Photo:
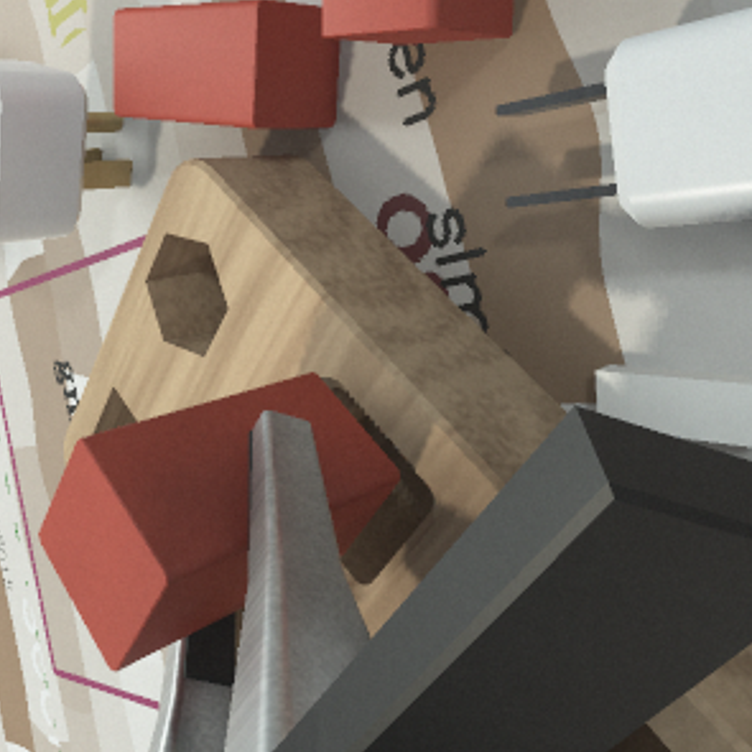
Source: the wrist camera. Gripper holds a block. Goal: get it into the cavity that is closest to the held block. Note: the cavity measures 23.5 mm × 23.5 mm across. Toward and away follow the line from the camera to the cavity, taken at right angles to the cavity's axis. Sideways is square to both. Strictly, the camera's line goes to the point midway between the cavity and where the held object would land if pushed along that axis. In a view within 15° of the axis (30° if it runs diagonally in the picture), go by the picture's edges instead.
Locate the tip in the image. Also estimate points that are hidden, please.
(326, 464)
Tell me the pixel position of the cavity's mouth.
(341, 490)
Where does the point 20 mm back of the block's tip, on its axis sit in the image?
(225, 504)
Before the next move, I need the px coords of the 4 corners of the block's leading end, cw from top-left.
(312, 367), (404, 475), (339, 561), (259, 456)
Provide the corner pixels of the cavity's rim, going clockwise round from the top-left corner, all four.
(326, 382), (431, 504), (355, 597), (266, 478)
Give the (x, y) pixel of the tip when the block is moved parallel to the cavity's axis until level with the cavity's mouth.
(339, 459)
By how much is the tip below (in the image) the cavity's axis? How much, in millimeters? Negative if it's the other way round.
-4.3
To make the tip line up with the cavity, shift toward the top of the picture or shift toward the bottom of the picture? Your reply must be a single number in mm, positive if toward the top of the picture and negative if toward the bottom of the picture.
-4.3
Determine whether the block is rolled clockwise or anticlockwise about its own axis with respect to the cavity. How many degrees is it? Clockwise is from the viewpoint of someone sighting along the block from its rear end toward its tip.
0°
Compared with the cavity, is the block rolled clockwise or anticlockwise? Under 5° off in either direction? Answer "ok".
ok
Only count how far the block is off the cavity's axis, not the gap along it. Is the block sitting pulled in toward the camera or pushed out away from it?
Pulled in toward the camera, 2.1 mm.
